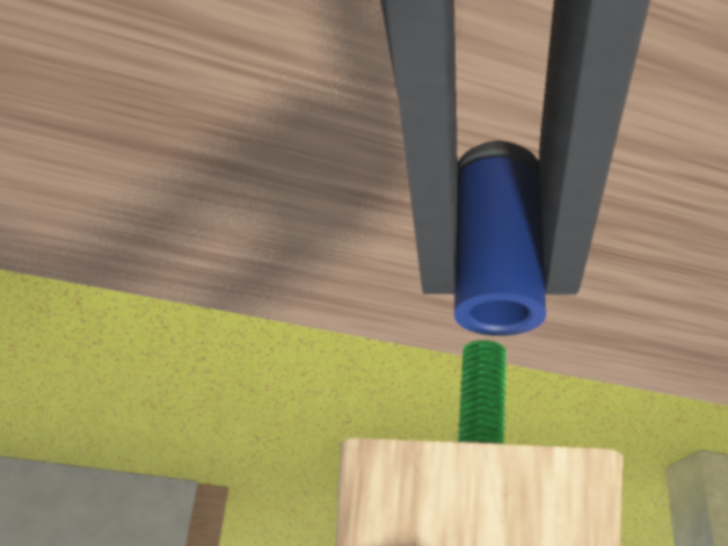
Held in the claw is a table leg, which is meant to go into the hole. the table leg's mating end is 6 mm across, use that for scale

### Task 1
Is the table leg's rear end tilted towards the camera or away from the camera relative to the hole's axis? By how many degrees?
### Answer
Towards, 4 degrees

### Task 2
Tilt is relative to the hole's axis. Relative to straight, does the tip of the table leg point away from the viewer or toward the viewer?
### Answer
away

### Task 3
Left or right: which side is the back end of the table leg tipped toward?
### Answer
Left

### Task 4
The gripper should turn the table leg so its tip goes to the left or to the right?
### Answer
So the tip goes to the left.

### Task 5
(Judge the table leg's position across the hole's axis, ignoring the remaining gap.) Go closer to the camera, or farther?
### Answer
Closer.
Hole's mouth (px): (500, 315)
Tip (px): (484, 349)
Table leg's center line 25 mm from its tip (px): (477, 543)
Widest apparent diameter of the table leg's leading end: 44 px
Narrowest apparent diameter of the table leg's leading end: 21 px
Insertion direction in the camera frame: [0.02, -0.86, 0.51]
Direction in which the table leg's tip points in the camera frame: [0.05, -0.83, 0.56]

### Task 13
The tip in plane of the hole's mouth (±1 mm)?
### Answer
Yes
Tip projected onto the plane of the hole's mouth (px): (484, 345)
